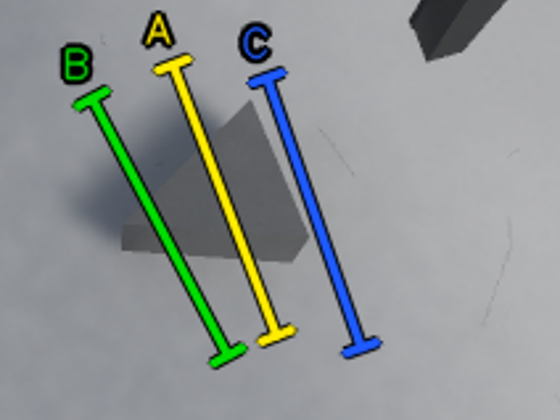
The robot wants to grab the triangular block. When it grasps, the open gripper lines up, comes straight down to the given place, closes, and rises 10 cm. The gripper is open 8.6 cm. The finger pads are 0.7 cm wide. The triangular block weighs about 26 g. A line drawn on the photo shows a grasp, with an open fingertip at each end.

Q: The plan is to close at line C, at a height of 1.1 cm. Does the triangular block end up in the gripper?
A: No.
